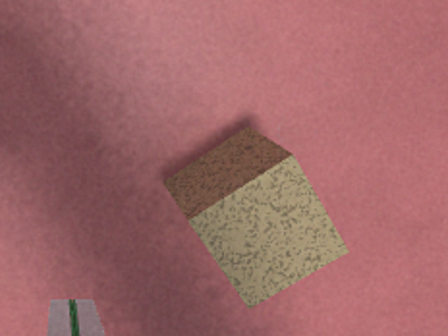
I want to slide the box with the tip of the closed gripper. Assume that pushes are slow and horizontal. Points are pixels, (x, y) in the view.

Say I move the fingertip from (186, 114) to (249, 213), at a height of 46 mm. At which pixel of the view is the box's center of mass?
(248, 214)

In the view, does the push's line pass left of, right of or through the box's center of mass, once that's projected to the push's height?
Through it

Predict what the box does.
It slides along with almost no turn.
